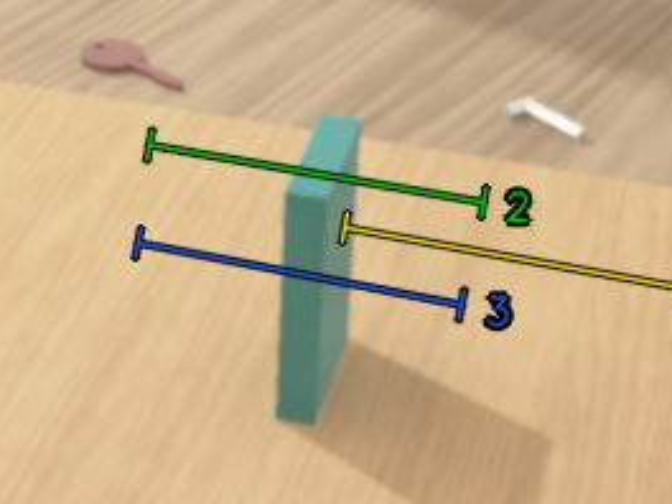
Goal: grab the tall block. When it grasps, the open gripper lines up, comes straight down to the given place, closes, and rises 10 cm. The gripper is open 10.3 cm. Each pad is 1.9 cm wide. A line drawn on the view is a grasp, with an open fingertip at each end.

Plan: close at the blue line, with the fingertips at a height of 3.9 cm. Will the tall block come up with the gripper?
Yes.
